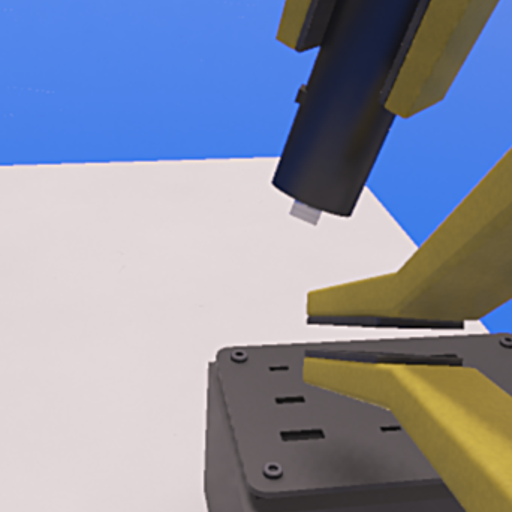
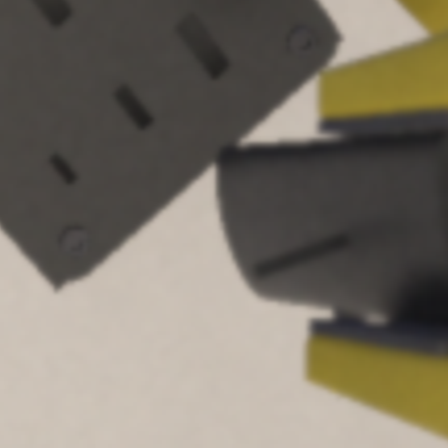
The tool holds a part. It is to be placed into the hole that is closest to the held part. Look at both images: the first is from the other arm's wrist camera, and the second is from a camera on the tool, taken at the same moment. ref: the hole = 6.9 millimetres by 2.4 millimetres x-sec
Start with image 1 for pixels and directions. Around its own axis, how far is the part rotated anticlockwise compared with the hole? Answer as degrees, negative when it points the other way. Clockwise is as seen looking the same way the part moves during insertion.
-26
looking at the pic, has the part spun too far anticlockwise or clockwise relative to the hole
clockwise
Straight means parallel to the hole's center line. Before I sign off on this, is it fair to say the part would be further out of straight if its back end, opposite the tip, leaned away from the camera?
No
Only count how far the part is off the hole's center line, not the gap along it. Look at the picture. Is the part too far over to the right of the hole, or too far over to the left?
left
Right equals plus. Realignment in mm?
1.2 mm
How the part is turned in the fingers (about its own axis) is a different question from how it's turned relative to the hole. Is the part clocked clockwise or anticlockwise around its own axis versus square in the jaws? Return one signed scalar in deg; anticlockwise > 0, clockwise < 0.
20
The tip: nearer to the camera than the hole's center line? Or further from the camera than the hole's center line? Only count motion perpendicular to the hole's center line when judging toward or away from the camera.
further
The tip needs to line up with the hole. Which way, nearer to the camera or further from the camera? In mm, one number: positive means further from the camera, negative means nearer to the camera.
-3.5
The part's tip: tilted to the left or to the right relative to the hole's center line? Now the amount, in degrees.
left, 14 deg
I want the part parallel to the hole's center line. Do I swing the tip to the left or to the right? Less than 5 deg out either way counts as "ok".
right
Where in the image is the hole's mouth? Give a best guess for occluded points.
x=290, y=400
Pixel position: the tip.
x=303, y=218
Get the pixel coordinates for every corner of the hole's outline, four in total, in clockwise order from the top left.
x=274, y=397, x=303, y=395, x=305, y=402, x=276, y=404
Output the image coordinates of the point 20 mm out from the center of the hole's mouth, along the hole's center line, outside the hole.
x=297, y=326
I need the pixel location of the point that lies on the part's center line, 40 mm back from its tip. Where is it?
x=377, y=34
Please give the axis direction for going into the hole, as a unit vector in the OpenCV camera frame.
[-0.06, 0.83, 0.56]
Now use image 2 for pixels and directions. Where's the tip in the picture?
x=230, y=222
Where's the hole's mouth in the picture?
x=133, y=107
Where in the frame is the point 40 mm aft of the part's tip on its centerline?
x=404, y=230
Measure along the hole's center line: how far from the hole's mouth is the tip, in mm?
43.8 mm
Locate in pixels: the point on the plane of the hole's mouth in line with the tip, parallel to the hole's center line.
x=114, y=126
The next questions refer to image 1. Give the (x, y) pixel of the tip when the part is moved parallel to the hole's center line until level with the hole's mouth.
x=285, y=390
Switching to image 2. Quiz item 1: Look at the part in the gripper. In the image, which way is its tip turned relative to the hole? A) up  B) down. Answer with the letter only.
B
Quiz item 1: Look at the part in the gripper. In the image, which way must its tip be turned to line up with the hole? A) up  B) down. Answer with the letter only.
A
